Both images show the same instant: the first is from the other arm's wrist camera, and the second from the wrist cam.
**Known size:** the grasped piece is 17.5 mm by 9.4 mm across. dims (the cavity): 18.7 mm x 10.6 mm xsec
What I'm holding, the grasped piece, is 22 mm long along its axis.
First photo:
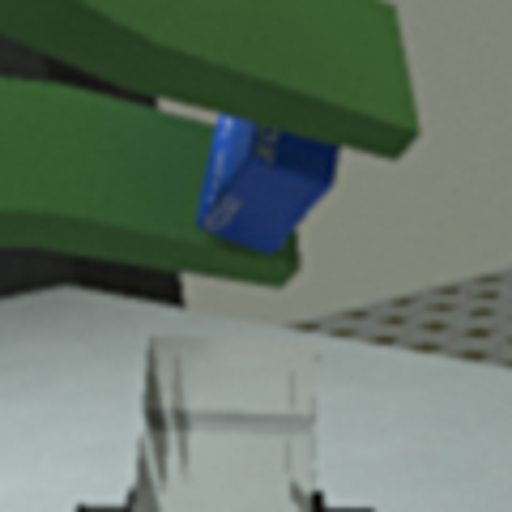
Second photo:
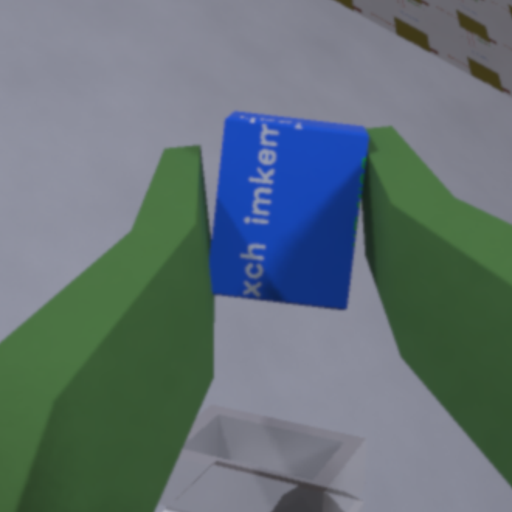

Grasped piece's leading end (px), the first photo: [260, 210]
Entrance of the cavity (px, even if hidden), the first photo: [237, 393]
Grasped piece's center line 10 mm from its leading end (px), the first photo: [276, 131]
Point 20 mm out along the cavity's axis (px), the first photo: [248, 220]
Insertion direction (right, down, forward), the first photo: [-0.06, 0.84, -0.54]
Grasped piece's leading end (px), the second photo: [277, 293]
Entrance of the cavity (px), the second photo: [262, 445]
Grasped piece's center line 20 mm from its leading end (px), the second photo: [296, 138]
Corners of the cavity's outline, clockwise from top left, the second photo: [179, 448], [218, 414], [344, 442], [313, 480]
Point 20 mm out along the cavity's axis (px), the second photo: [264, 299]
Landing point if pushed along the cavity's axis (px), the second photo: [275, 442]
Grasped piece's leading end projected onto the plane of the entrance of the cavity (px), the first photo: [250, 388]
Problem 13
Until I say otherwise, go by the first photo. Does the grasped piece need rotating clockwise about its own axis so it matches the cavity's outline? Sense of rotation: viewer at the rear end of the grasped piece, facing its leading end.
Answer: Yes
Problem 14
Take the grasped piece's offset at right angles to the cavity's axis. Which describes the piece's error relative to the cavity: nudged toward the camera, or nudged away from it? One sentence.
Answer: It's nudged toward the camera.
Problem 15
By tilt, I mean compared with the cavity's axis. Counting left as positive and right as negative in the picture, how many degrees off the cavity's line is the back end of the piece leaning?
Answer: -7°
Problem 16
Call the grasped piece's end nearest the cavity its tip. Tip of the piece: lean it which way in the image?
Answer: Right
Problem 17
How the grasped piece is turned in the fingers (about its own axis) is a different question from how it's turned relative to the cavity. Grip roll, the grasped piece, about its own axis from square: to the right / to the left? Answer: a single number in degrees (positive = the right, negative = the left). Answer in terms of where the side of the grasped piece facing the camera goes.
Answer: -5
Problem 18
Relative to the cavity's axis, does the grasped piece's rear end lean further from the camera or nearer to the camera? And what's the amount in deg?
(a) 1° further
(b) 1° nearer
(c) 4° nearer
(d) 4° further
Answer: c
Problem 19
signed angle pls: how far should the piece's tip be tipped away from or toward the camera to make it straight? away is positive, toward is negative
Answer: -4°
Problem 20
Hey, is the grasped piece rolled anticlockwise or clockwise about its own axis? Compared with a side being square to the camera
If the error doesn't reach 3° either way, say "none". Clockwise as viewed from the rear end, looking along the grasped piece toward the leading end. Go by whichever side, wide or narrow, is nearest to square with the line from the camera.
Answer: Anticlockwise
